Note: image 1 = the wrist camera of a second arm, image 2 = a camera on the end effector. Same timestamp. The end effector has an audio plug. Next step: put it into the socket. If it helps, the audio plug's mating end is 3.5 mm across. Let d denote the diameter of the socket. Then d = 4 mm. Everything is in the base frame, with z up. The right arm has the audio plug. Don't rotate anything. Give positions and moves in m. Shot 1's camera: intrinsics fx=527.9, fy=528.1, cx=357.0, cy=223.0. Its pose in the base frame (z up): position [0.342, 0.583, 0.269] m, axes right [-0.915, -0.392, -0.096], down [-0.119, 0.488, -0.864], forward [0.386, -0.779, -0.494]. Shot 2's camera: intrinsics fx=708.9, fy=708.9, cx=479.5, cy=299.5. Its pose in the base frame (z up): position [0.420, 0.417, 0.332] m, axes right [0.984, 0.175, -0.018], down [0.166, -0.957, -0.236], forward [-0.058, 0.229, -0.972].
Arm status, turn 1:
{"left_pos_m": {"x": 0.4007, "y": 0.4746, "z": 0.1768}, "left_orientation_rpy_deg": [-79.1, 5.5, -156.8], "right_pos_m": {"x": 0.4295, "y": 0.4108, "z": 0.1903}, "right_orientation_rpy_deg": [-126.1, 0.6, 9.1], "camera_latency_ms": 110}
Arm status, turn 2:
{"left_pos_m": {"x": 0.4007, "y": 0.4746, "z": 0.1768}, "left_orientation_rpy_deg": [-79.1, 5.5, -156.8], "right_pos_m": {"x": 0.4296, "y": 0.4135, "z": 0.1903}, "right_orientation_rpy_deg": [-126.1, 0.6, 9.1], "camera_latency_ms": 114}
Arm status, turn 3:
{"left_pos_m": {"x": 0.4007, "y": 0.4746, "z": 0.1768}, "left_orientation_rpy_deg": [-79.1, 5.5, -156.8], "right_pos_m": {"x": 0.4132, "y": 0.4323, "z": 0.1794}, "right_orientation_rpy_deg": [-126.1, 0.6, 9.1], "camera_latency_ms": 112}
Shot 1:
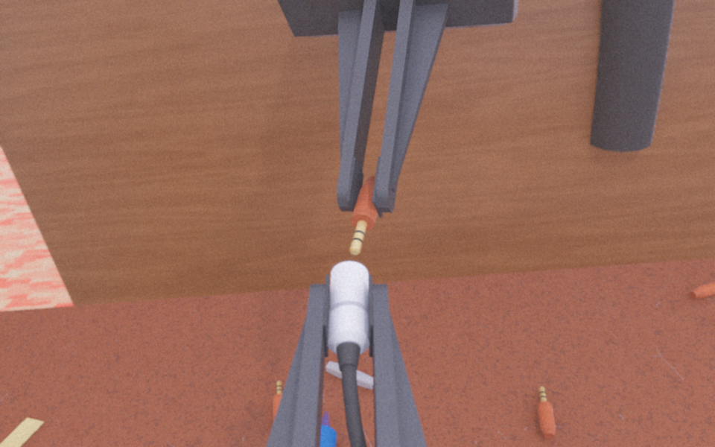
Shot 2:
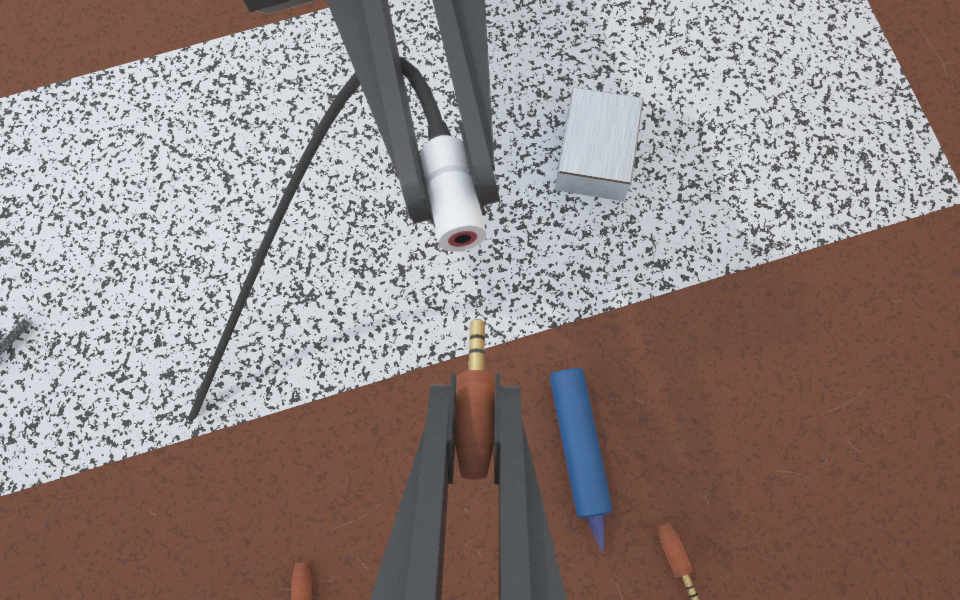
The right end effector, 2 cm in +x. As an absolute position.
{"x": 0.4332, "y": 0.4323, "z": 0.1794}
